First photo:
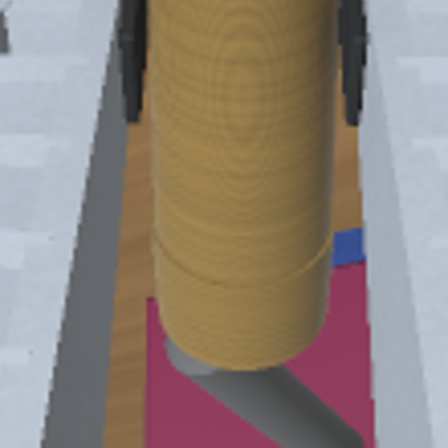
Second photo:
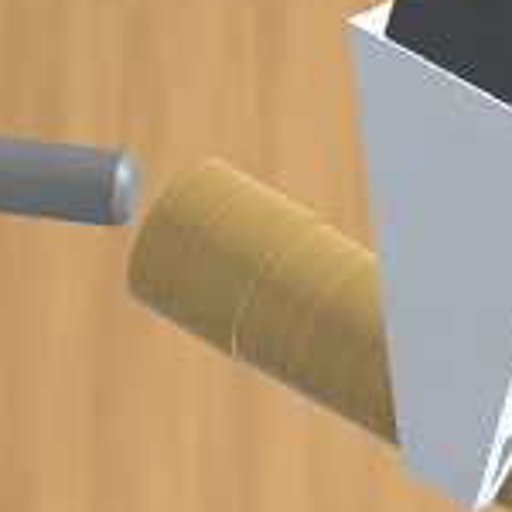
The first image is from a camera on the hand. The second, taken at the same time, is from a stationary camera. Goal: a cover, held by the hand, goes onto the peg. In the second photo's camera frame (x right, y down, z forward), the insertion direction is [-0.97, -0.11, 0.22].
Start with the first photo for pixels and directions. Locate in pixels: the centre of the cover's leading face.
(243, 301)
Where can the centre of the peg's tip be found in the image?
(197, 336)
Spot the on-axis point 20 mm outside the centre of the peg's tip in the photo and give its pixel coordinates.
(129, 278)
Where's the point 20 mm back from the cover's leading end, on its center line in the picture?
(243, 187)
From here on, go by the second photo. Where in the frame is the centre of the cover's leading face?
(176, 229)
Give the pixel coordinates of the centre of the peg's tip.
(133, 190)
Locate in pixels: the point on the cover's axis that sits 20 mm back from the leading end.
(313, 310)
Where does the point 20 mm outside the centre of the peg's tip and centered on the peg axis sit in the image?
(295, 210)
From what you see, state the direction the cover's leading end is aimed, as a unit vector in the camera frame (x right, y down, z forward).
[-0.80, -0.45, 0.41]
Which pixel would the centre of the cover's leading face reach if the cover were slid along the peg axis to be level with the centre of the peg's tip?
(114, 222)
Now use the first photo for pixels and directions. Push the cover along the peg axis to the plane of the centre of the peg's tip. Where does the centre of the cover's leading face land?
(264, 322)
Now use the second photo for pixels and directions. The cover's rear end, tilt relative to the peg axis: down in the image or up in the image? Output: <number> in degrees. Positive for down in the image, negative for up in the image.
21
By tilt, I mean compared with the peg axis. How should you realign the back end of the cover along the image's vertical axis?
Tilt it up
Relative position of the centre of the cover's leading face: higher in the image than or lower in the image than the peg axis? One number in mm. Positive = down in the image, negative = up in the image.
4.1
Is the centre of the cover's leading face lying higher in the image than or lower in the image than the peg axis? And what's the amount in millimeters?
4.1 mm lower
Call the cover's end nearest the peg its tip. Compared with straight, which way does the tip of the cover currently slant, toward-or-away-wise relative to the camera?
Away from the camera
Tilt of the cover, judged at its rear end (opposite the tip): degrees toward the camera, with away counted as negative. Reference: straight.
12°
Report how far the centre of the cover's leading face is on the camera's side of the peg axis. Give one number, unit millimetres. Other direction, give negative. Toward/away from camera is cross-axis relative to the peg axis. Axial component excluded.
7.6
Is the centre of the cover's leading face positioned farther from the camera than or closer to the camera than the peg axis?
Closer
